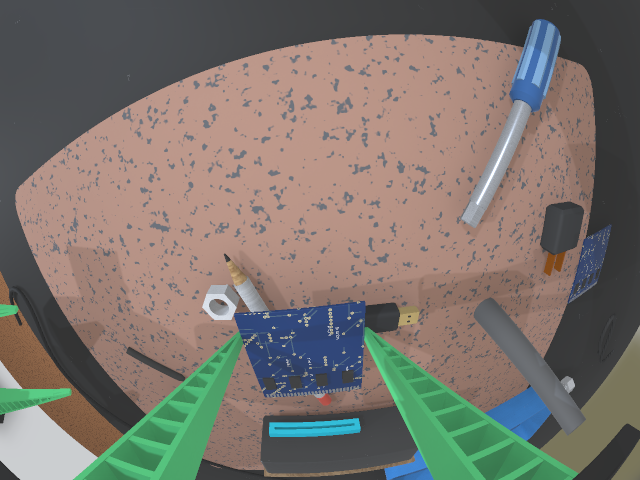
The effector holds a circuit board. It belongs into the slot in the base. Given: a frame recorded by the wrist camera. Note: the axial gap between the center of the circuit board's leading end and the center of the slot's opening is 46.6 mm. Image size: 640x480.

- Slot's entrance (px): [314, 427]
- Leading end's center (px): [312, 393]
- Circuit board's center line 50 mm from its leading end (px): [302, 335]
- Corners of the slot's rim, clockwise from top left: [274, 426], [353, 423], [354, 425], [274, 429]
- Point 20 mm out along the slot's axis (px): [314, 414]
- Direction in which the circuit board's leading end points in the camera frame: [0.07, 0.91, 0.41]
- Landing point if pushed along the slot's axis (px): [314, 427]
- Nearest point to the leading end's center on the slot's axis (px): [313, 393]
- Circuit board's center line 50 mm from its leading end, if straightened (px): [310, 333]

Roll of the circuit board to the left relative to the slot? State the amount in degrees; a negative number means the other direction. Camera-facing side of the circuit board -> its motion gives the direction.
-1
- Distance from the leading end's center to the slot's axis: 0.1 mm
